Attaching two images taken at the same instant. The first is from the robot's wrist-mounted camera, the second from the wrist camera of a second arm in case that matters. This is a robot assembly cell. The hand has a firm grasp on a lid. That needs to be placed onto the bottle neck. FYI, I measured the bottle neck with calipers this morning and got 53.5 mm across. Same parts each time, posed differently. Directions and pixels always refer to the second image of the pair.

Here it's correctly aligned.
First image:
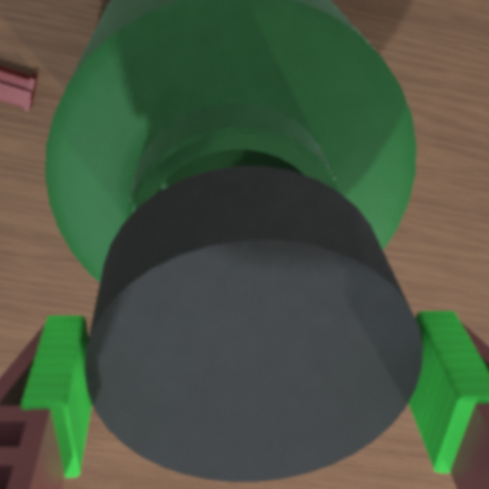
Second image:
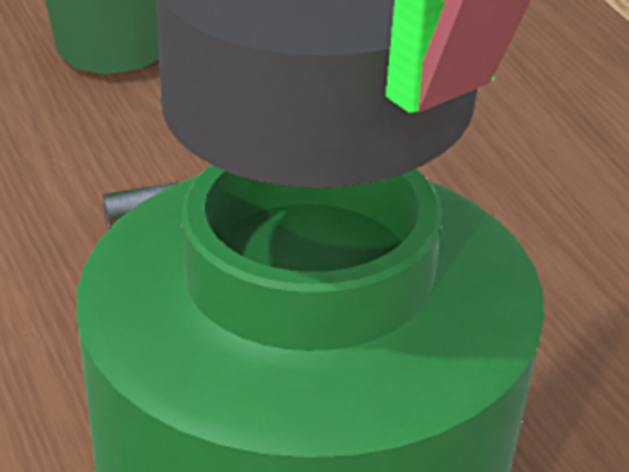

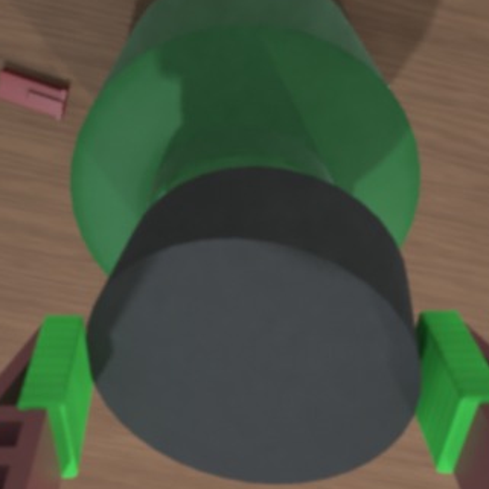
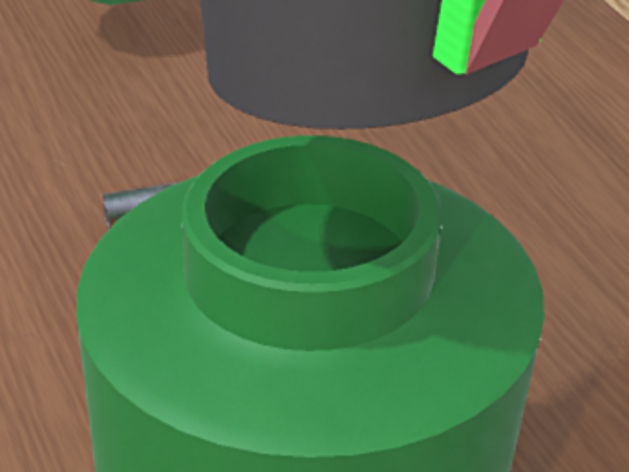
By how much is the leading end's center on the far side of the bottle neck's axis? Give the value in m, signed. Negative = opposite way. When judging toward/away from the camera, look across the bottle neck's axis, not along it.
+0.0029

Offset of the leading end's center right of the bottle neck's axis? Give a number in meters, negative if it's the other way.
+0.0087
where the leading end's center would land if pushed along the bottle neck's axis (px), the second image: (353, 198)
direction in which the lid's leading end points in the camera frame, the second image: [0.12, 0.73, 0.67]
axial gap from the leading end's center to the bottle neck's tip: 0.0312 m
